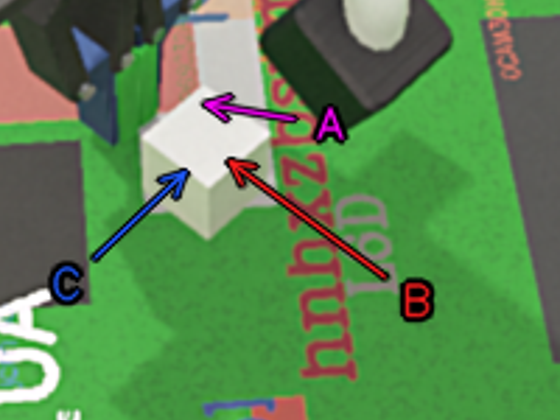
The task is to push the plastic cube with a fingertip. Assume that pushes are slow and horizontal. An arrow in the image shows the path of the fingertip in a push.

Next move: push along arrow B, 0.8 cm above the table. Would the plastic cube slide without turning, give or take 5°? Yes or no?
No
